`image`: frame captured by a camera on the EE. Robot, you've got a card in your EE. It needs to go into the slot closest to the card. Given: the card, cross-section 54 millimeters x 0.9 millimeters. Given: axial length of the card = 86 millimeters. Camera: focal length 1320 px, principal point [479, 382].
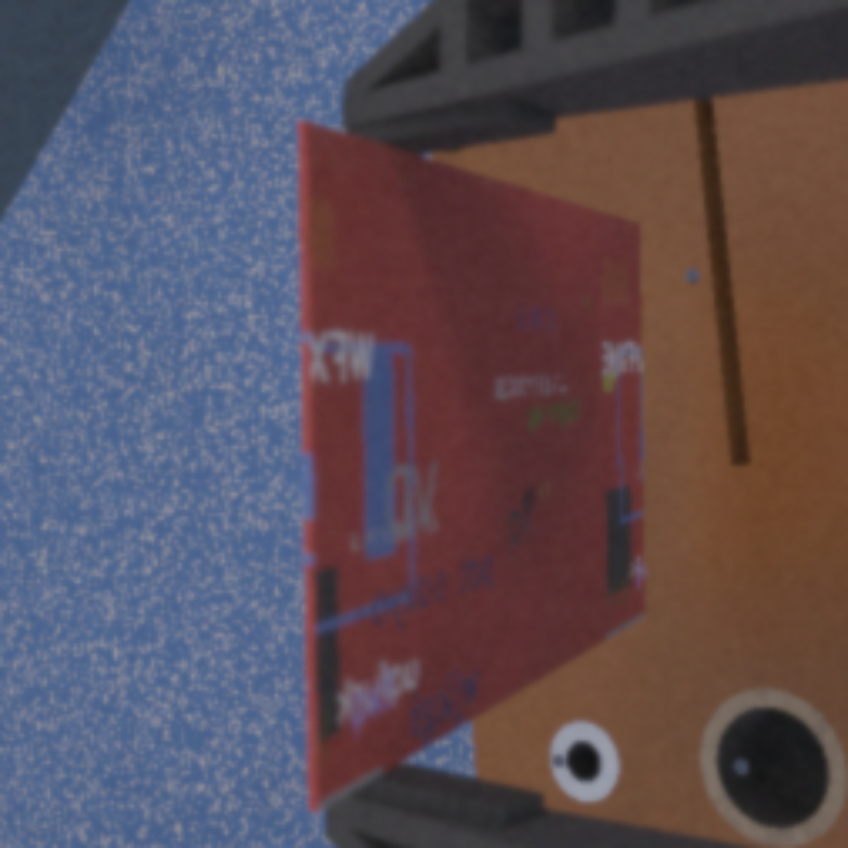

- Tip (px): [639, 420]
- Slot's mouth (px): [720, 270]
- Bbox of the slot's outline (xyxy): [692, 79, 750, 466]
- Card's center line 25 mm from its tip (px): [576, 429]
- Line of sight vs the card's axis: 18°
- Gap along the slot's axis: 12.3 mm
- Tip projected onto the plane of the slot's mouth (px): [679, 423]

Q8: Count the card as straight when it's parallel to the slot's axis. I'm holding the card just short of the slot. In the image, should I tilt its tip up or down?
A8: Down

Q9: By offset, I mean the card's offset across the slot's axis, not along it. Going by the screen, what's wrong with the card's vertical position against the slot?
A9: It's low

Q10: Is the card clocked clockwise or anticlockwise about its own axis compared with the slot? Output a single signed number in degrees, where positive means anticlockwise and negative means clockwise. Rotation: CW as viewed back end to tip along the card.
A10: -7

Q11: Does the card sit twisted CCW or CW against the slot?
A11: It sits twisted 7° CW.

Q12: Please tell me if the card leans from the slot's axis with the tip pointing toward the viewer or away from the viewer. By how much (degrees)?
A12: 11° away

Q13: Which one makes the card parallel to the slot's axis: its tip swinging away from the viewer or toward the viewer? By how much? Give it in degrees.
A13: 11° toward

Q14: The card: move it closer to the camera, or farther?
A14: Closer

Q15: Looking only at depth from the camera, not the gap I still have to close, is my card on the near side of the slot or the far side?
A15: It's on the far side.
